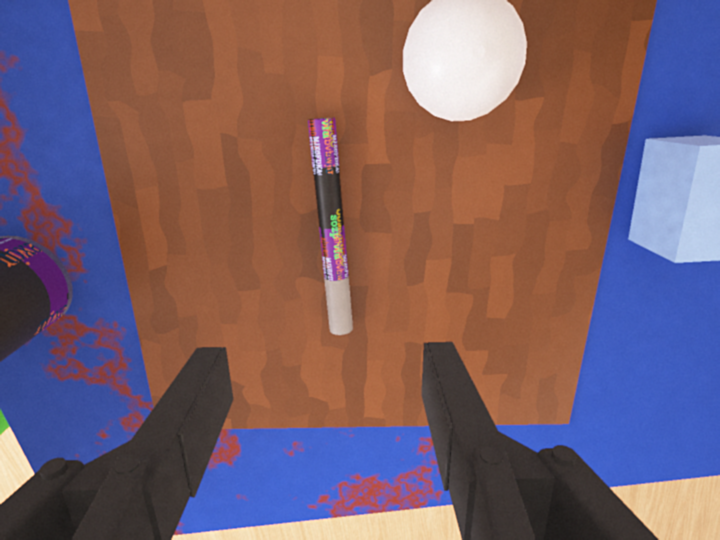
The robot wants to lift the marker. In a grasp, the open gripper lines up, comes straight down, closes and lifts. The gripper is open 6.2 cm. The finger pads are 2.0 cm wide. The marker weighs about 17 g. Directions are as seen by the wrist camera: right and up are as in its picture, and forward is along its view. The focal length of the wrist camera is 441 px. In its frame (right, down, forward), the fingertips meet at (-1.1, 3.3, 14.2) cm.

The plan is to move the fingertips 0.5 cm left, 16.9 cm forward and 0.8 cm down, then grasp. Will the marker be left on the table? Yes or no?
No
